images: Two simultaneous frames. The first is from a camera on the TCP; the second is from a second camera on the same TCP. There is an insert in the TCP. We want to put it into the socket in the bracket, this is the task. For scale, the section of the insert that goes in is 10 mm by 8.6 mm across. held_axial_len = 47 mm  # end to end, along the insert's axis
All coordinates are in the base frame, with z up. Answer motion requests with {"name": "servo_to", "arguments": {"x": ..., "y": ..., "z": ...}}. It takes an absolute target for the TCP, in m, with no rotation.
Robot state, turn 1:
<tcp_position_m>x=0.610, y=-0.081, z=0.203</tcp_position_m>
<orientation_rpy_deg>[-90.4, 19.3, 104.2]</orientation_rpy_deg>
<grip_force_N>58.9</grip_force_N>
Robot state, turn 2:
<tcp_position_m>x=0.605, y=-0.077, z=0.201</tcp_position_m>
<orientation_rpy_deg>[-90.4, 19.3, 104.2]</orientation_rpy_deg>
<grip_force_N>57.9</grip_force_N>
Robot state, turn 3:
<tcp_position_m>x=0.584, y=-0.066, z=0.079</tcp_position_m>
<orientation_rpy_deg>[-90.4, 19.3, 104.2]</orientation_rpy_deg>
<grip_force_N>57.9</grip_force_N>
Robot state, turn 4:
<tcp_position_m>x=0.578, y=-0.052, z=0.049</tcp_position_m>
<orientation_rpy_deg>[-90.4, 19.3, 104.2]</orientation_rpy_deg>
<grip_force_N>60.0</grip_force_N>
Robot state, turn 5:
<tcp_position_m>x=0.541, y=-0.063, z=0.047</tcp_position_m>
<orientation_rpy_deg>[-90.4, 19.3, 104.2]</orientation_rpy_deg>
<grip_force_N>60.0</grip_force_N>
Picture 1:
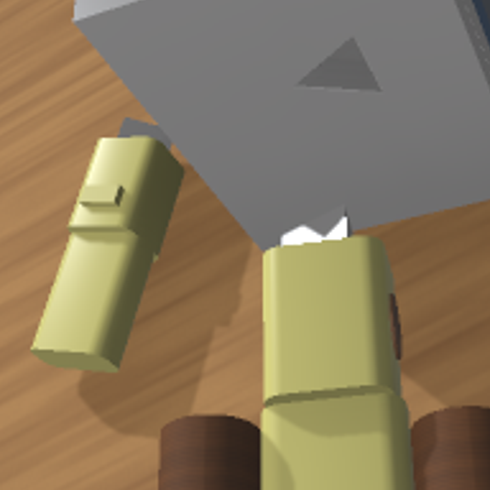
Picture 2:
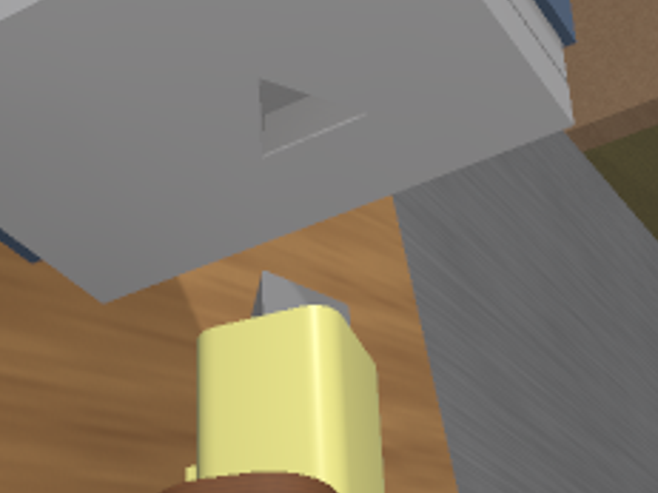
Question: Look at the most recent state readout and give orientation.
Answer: [-90.4, 19.3, 104.2]

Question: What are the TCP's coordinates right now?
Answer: x=0.541, y=-0.063, z=0.047
